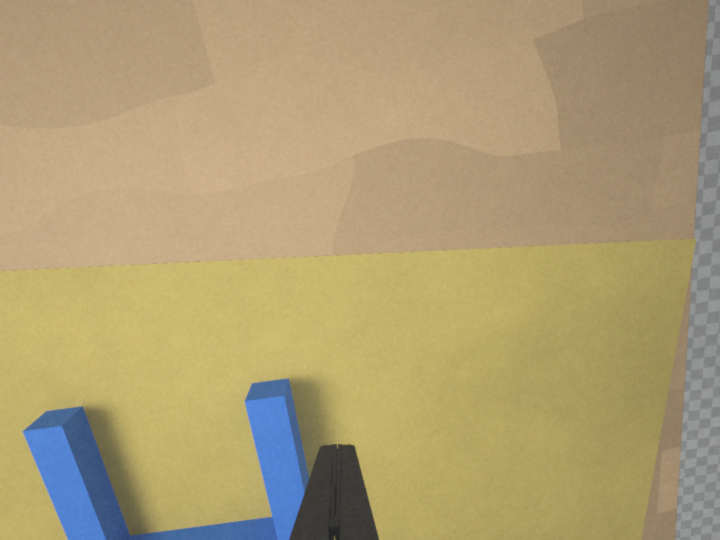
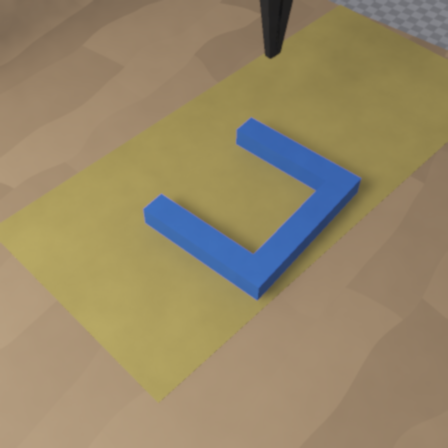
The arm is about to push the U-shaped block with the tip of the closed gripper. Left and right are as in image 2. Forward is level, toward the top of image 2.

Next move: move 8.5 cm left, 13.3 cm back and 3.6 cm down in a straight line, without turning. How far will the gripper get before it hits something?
All the way
